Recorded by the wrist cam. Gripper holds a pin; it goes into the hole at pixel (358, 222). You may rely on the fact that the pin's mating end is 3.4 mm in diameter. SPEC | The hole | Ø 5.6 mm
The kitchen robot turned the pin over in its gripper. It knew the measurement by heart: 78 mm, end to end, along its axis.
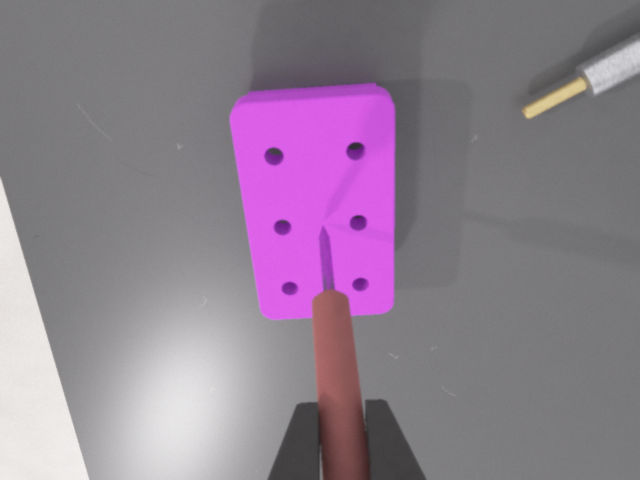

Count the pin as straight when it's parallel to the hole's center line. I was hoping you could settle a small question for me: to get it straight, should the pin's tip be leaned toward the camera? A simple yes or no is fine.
No
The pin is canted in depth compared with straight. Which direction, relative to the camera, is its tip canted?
Toward the camera
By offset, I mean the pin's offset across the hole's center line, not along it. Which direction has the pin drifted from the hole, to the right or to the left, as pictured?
It has drifted to the left.
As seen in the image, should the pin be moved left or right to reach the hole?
Right
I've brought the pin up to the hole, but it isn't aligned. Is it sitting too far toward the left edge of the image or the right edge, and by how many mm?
The left edge, 11 mm
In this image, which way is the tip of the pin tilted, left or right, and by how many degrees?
Left, 2 degrees
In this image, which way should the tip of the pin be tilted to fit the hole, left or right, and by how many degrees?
Right, 2 degrees
